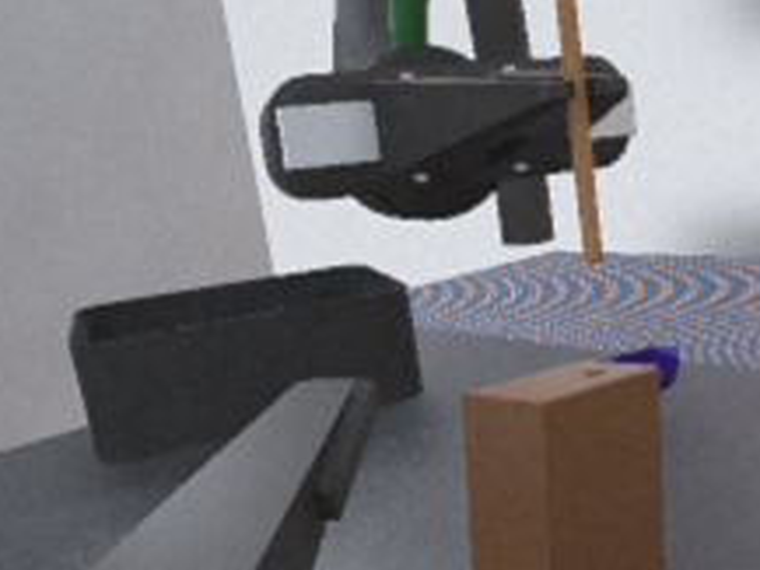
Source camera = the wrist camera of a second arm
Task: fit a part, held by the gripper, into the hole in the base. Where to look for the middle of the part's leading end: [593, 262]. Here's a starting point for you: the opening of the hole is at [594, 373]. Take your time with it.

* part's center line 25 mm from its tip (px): [582, 157]
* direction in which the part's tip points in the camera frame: [0.11, 0.97, 0.21]
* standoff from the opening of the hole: 28 mm
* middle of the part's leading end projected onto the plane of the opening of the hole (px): [597, 374]
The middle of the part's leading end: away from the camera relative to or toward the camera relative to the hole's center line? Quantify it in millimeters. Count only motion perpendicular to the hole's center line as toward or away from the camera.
Can't tell exactly from this view: somewhere between 15 mm toward and 6 mm away. I'd look again from closer, or from another side.
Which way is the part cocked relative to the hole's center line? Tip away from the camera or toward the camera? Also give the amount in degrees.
away, 2°
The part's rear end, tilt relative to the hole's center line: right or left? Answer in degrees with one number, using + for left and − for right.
4
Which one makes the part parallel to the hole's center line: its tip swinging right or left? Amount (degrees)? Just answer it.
left, 4°
